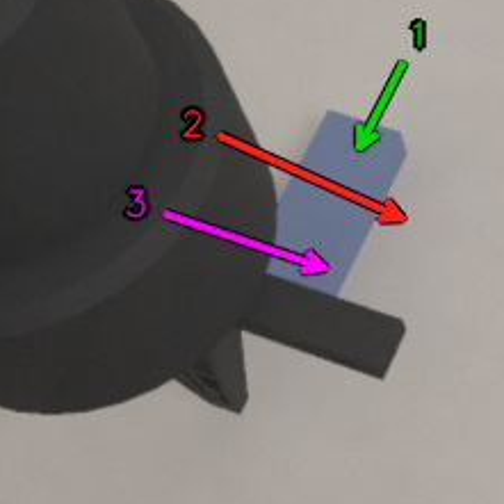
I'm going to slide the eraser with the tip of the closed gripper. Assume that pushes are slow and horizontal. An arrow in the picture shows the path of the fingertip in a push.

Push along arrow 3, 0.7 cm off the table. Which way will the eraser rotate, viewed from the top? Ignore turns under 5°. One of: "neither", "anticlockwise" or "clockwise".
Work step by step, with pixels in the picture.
The push goes from (166, 214) to (323, 267).
In the picture, it goes mostly right.
The center of mass is at (325, 214).
The push's line passes below the center of mass.
Pushing right, below the center of mass, turns it counterclockwise.
Answer: anticlockwise
